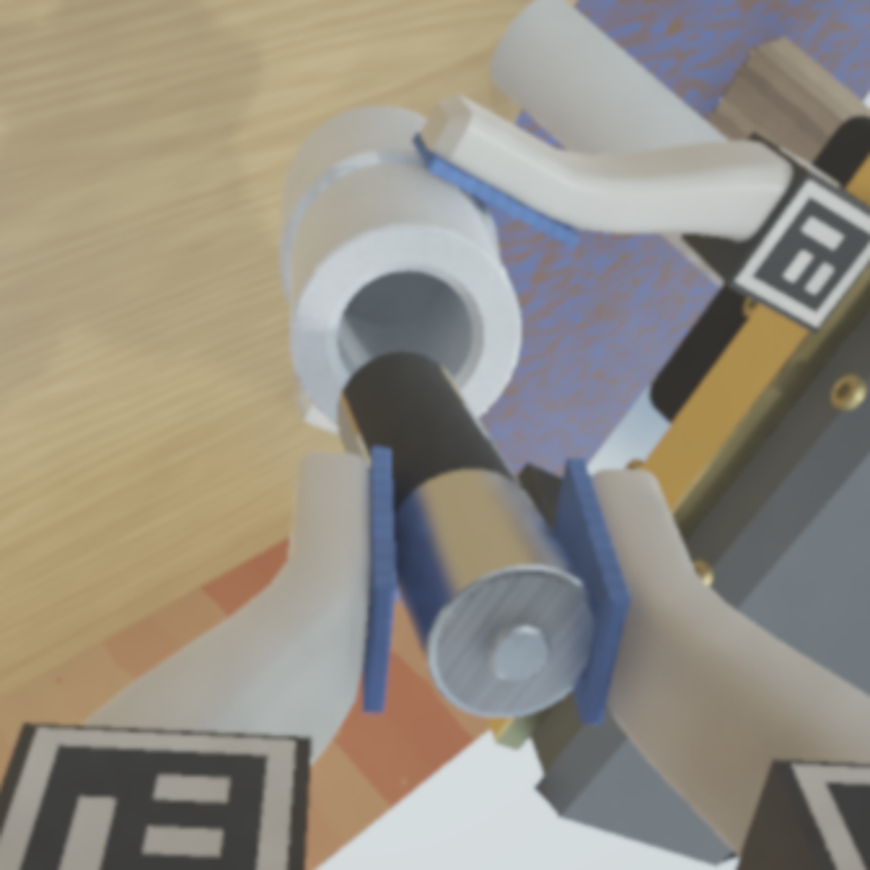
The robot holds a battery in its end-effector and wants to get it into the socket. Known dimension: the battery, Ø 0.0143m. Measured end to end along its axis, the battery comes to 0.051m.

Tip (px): (397, 410)
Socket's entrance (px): (405, 341)
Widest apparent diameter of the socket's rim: 138 px
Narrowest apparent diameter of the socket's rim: 129 px
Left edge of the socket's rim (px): (338, 355)
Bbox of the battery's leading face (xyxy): [335, 350, 458, 467]
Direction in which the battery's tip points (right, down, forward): [-0.16, -0.51, 0.85]
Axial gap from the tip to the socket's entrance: 9.1 mm
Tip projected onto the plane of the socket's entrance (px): (391, 379)
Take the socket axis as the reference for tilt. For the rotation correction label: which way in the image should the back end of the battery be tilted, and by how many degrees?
Left, 7°
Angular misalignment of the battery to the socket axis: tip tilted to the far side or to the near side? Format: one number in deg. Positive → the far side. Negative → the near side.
+1
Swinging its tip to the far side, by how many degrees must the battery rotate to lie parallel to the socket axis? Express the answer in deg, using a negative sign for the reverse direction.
-1
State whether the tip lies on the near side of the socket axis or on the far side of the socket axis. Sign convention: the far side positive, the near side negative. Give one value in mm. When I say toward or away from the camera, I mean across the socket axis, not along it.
+4.4
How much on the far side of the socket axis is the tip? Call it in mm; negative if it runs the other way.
+4.4
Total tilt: 7°
